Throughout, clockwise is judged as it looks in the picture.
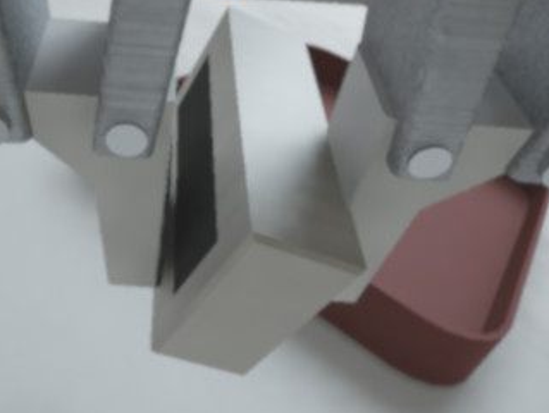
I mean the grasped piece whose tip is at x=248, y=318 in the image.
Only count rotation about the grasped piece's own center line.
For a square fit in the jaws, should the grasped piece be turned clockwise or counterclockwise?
Counterclockwise
